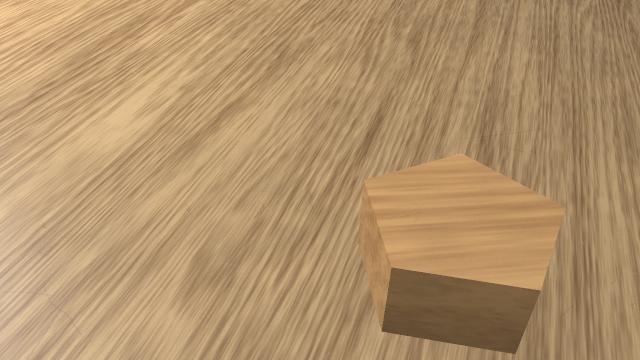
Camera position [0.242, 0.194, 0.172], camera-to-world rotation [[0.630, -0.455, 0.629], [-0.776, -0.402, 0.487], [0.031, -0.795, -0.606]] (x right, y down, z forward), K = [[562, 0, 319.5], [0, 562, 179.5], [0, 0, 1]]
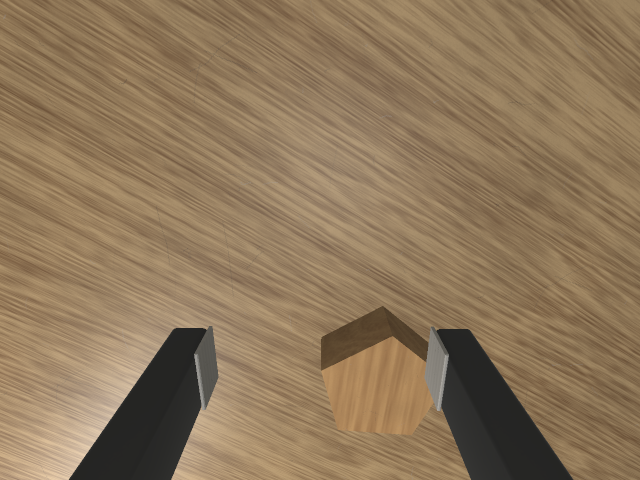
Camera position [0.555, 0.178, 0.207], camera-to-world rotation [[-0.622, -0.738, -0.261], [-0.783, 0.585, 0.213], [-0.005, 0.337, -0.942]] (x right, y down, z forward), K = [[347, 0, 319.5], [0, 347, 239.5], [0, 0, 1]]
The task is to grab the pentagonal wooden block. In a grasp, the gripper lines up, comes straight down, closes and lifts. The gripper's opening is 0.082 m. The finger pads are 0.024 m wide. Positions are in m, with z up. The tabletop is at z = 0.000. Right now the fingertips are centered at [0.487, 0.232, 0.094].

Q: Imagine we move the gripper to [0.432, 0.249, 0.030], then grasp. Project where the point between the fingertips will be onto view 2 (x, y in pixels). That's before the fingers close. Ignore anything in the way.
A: [355, 357]

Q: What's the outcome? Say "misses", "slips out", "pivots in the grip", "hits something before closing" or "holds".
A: hits something before closing
